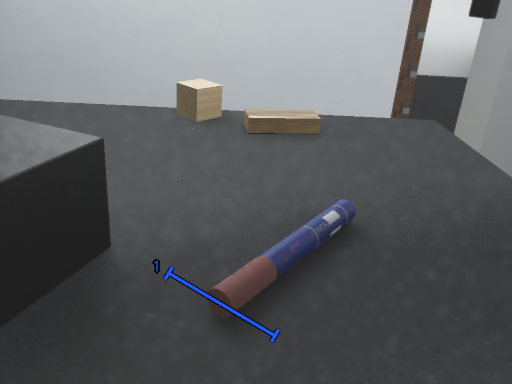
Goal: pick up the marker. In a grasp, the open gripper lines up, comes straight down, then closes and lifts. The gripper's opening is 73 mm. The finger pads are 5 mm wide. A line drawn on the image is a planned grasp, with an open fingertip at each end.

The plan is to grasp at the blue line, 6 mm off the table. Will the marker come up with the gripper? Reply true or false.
true
